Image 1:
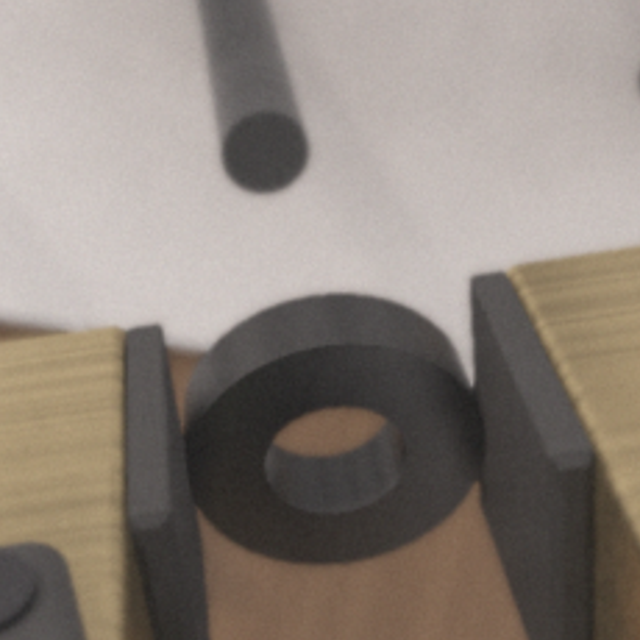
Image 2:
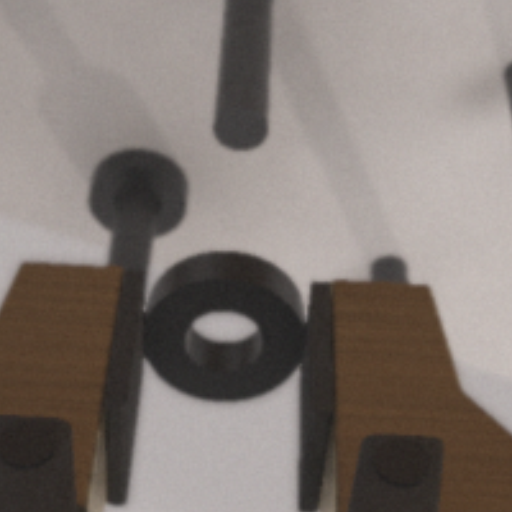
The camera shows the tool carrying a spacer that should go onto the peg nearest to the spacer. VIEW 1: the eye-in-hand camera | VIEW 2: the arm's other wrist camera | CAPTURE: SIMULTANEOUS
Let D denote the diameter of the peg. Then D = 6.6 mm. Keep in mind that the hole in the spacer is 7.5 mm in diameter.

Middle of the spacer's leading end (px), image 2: [225, 312]
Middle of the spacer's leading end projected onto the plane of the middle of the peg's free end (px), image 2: [238, 119]
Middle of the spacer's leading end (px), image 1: [324, 405]
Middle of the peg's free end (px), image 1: [265, 154]
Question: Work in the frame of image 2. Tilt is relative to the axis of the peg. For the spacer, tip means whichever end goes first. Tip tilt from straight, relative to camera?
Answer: 7° away from the camera.
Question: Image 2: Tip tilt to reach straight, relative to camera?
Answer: 7° toward the camera.
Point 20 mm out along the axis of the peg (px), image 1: [293, 283]
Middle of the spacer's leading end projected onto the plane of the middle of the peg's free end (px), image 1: [272, 172]
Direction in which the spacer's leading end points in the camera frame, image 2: [-0.03, -0.55, 0.83]
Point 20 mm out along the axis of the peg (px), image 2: [233, 244]
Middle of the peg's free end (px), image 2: [240, 129]
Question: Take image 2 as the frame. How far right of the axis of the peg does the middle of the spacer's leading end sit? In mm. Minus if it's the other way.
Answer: 0
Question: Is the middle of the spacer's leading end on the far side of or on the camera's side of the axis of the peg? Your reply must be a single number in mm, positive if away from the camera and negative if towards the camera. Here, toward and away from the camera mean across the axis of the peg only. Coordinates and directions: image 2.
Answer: -2
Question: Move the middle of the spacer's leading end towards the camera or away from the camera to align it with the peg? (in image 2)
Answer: Away
